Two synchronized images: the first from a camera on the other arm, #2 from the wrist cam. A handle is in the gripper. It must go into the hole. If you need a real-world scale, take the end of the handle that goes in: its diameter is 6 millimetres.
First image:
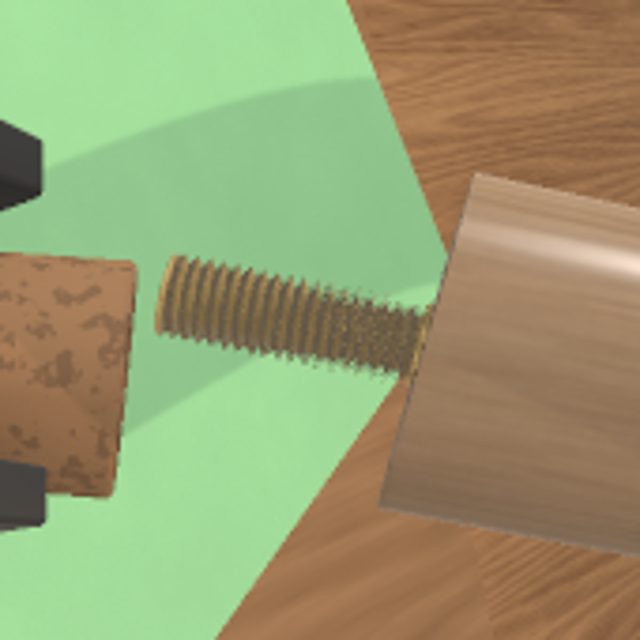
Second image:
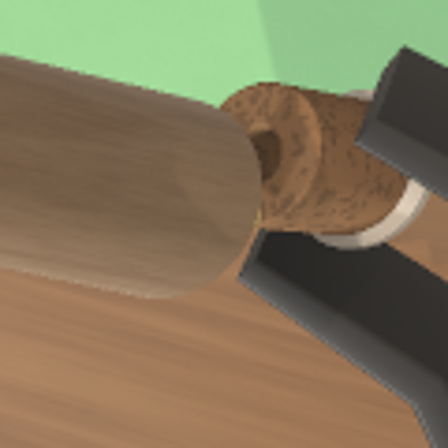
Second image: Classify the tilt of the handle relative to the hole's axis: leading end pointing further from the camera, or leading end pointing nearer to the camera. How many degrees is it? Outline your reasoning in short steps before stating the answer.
If it were straight, the handle would be seen about 37° from end-on
It's seen about 27° from end-on
Its rear end leans 37 - 27 = 10° nearer to the camera, so its leading end points further from the camera
So: 10° further
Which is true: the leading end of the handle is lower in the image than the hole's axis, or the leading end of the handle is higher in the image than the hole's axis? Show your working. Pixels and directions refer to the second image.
Leading end at (239, 215), hole at (254, 154)
Gap along the axis ≈ 2.2 mm
Pushed straight in, it lands at (250, 217)
Its miss has a component of 62.8 px toward the bottom of the picture
Scale that way ≈ 8.23 px/mm
Offset = 62.8 / 8.23 = 7.6 mm
So: lower
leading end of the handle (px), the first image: (164, 293)
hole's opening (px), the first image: (125, 382)
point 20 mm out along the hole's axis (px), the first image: (393, 403)
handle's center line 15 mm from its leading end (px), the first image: (372, 336)
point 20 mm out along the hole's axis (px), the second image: (146, 138)
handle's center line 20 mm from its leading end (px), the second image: (158, 197)
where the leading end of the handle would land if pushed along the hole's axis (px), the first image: (133, 291)
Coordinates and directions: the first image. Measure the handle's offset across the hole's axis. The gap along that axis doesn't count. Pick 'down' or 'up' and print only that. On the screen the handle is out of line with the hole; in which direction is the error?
up
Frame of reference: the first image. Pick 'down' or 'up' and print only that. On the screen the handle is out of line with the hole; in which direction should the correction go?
down
